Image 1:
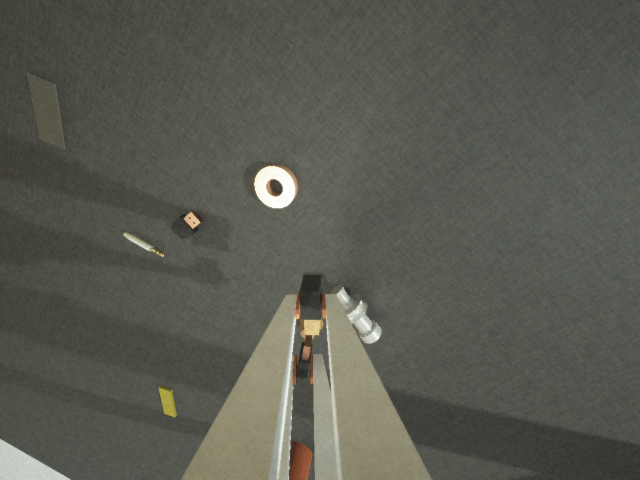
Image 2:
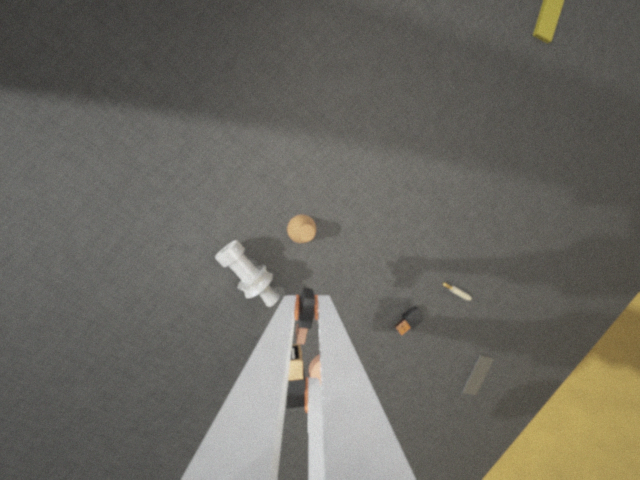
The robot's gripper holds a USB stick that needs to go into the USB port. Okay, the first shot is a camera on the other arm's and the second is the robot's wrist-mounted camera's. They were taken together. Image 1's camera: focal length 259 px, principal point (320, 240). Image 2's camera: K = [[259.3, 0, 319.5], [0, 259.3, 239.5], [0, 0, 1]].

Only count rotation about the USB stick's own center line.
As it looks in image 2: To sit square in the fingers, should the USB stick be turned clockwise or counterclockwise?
clockwise
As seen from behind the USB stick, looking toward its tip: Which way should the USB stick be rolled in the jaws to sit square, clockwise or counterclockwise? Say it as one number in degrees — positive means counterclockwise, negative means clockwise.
-7
